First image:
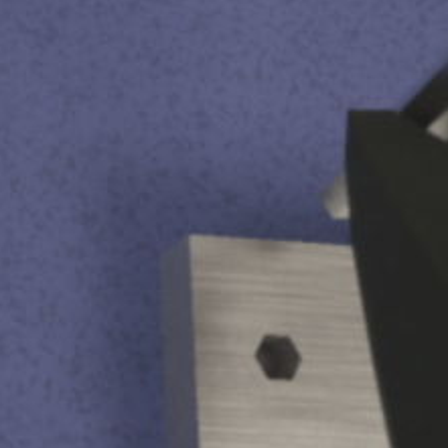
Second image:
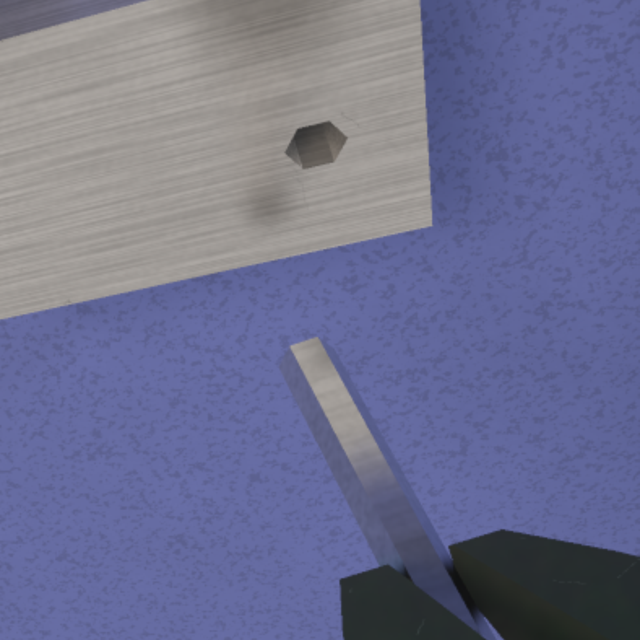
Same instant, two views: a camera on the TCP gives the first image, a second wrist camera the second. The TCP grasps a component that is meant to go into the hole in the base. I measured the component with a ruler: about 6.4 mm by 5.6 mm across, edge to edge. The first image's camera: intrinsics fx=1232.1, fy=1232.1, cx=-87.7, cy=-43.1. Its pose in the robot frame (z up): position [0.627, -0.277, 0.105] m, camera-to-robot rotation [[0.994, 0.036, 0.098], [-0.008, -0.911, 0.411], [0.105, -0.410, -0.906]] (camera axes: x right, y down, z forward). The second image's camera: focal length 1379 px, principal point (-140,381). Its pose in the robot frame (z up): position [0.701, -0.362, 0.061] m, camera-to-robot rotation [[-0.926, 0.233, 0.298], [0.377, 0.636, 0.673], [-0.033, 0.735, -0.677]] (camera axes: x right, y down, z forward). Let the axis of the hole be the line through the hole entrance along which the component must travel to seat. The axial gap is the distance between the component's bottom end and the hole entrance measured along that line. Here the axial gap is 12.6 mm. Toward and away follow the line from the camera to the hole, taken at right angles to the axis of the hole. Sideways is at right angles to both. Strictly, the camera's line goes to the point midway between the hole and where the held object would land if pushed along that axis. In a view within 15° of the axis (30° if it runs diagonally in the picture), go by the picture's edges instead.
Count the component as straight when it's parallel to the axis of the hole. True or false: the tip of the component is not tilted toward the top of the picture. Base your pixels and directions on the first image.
True
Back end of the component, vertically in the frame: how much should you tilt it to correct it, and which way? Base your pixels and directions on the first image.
4°, down
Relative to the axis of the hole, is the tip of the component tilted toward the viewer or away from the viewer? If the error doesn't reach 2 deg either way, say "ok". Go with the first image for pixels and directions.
Away
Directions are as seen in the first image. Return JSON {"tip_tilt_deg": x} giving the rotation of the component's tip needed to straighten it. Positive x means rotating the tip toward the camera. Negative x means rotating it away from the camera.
{"tip_tilt_deg": 9}
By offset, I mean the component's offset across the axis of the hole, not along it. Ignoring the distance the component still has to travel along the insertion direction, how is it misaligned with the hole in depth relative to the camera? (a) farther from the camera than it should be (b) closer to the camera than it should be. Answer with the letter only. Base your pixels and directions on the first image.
a
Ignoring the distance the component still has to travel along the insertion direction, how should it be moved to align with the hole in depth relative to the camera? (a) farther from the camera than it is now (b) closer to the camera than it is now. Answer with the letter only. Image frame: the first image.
b
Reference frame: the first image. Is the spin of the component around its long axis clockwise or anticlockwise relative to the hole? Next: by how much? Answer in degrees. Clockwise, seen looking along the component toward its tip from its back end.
0 deg
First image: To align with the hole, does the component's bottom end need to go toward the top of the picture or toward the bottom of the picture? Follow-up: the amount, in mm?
Down, 15.0 mm
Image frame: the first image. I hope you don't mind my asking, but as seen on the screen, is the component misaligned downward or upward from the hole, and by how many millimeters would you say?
Upward, 15.0 mm
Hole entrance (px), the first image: (278,357)
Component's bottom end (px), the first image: (342,197)
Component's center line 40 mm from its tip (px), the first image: (439,104)
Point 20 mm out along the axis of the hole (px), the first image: (340,337)
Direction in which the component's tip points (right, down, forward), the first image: [0.07, 0.42, 0.91]
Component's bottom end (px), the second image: (305,355)
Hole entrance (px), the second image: (316,145)
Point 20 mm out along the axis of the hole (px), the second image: (354,270)
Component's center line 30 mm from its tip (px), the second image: (415,563)
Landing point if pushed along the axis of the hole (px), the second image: (285,278)
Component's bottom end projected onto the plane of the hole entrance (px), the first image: (304,218)
